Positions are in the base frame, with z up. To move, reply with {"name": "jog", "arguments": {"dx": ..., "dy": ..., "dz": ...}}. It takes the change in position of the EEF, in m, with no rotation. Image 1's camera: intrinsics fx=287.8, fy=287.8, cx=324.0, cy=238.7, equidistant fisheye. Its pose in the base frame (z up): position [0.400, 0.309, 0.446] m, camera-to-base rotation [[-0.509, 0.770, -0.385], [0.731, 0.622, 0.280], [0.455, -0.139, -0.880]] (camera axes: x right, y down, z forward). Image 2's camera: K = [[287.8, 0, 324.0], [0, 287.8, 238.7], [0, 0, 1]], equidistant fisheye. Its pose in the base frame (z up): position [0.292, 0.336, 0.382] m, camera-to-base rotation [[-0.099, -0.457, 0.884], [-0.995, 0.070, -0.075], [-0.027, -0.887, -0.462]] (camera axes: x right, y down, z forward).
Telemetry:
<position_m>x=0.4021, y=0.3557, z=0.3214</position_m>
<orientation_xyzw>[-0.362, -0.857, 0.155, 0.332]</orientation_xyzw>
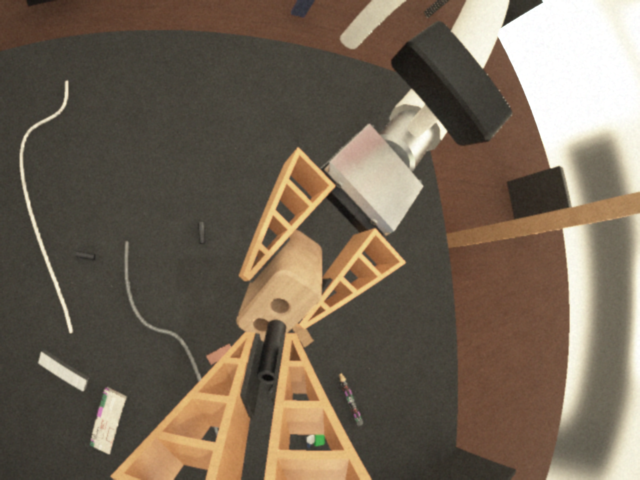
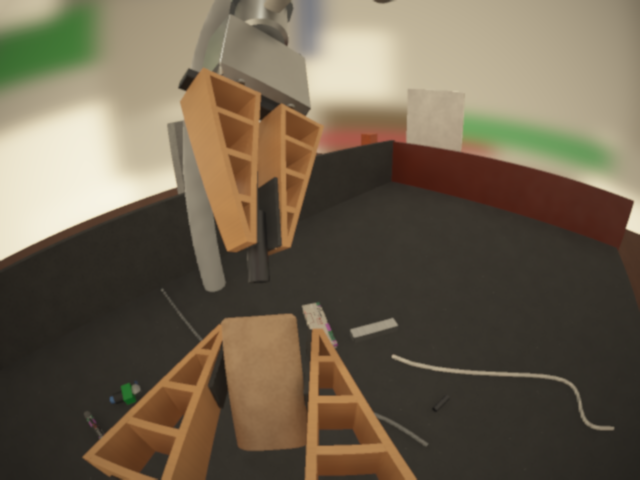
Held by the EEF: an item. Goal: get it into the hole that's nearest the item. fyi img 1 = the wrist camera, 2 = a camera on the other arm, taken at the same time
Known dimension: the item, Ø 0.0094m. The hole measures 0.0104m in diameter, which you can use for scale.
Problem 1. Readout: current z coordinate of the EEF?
0.3214 m
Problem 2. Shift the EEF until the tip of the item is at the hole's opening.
{"name": "jog", "arguments": {"dx": -0.0100, "dy": -0.0007, "dz": -0.0112}}
